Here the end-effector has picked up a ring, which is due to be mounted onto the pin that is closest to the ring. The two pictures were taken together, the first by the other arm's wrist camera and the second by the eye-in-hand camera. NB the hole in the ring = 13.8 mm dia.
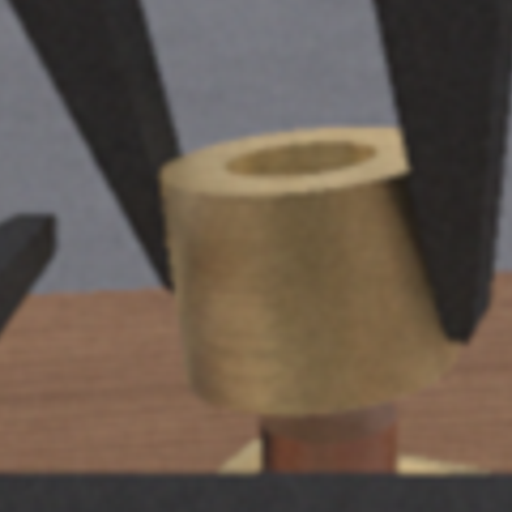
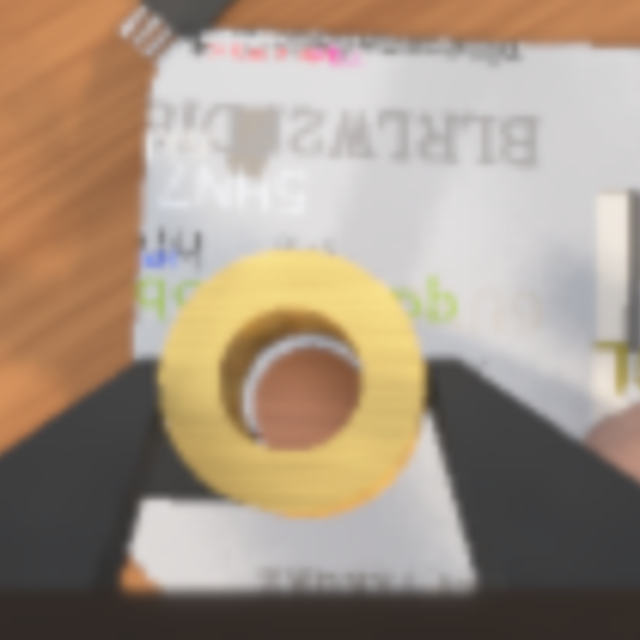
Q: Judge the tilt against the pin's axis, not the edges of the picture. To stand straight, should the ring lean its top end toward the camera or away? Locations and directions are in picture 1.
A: toward
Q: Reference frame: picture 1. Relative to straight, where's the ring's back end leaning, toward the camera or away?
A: It's leaning away from the camera.
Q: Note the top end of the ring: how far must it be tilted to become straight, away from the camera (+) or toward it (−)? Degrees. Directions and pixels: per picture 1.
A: -3°
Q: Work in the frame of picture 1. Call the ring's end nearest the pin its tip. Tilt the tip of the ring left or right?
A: Left
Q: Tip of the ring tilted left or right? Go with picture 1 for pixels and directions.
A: Right
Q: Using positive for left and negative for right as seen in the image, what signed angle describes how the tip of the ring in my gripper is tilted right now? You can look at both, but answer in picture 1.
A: -4°
